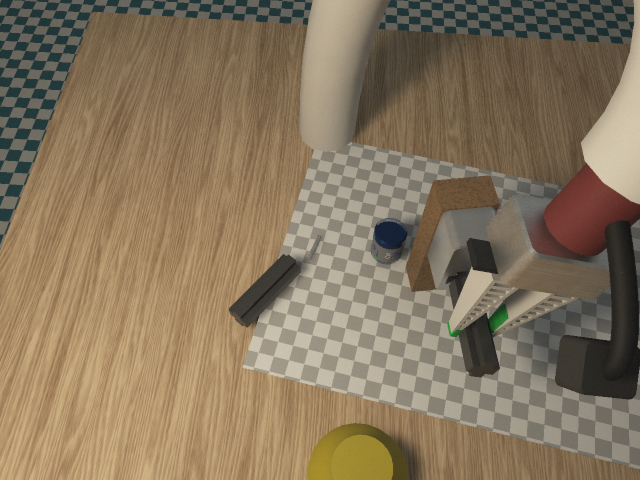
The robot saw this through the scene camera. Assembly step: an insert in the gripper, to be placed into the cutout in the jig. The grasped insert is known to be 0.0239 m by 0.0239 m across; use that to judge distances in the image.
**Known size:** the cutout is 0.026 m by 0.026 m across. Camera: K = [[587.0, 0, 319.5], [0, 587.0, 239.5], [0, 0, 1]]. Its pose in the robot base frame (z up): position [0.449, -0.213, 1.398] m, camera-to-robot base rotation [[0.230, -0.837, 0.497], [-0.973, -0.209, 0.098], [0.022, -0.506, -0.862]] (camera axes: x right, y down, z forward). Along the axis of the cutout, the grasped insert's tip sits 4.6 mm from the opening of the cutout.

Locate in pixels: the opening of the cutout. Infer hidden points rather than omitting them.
(462, 278)
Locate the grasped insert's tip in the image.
(463, 283)
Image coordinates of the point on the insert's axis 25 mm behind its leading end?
(469, 308)
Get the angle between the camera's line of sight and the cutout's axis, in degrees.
66 degrees
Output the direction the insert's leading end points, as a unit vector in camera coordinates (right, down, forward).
[-0.03, -0.78, 0.62]
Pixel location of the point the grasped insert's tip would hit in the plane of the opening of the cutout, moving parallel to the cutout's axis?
(462, 278)
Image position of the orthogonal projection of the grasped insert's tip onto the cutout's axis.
(463, 283)
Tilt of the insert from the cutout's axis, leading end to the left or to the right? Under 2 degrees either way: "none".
right
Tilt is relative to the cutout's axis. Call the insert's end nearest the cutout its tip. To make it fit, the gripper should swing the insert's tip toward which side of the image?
Left
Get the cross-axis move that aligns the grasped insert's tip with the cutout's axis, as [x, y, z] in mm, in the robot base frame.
[0.0, 0.1, 0.0]
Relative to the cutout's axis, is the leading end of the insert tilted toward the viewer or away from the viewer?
away
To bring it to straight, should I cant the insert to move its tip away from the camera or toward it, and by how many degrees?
Tip toward the camera, 9°
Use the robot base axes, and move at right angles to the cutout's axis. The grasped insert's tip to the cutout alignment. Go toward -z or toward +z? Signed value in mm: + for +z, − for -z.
0
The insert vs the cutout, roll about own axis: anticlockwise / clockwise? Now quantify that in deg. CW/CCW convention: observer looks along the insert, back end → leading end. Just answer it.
clockwise, 17 degrees
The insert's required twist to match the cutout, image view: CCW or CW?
CCW
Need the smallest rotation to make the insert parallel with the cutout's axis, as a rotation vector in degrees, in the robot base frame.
[3, -7, 6]
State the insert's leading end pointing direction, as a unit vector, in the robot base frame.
[0.96, 0.26, -0.14]
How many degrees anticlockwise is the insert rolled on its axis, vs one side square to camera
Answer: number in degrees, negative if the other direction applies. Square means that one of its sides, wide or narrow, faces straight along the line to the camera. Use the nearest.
-35
